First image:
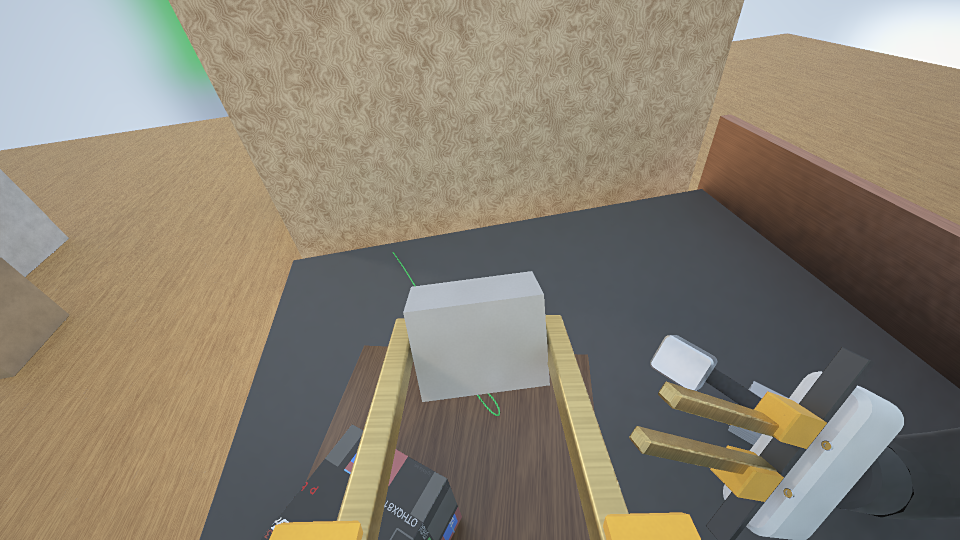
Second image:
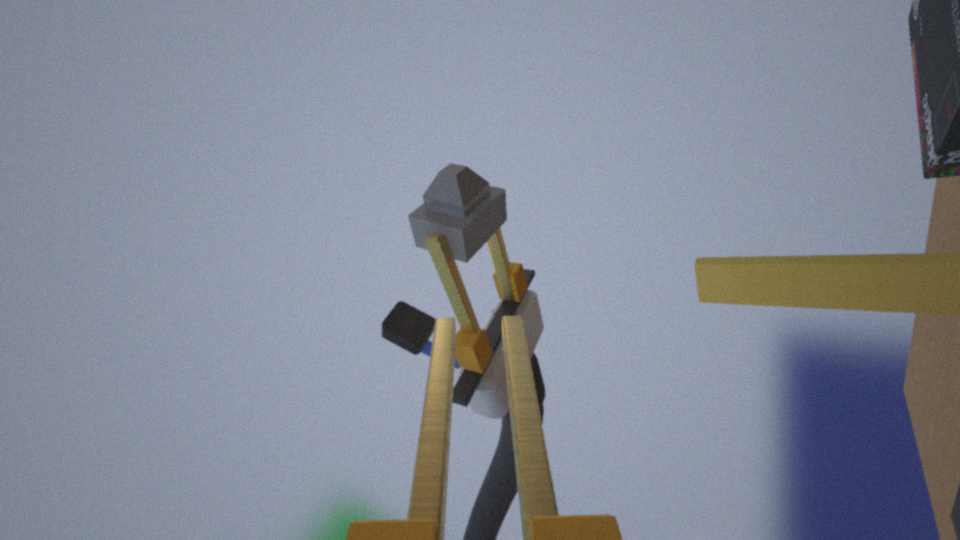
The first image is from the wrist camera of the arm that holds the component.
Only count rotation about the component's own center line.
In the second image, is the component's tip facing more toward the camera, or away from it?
Toward

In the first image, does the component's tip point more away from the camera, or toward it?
Away

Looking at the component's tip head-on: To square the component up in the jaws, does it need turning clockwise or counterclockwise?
Counterclockwise

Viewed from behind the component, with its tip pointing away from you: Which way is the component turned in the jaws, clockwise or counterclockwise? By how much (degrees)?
Counterclockwise, 6 degrees

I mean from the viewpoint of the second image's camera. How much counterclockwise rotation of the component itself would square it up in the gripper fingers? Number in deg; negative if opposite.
6
